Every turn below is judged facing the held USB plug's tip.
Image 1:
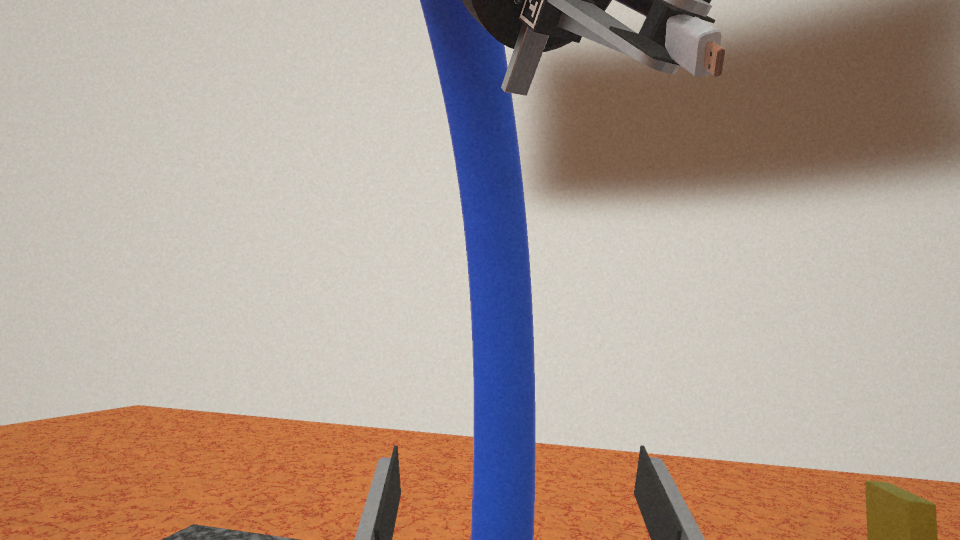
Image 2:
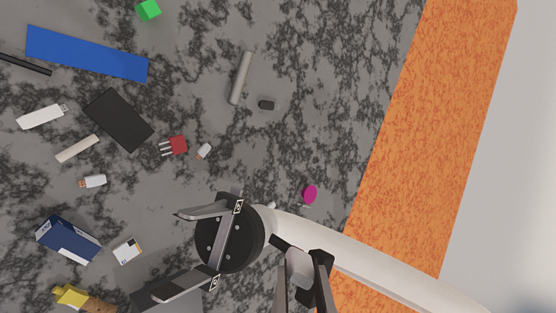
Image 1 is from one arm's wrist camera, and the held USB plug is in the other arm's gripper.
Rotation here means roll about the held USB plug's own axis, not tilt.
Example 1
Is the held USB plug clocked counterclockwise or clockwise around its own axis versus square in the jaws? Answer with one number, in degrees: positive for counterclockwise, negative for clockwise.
28

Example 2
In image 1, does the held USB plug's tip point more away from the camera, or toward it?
toward
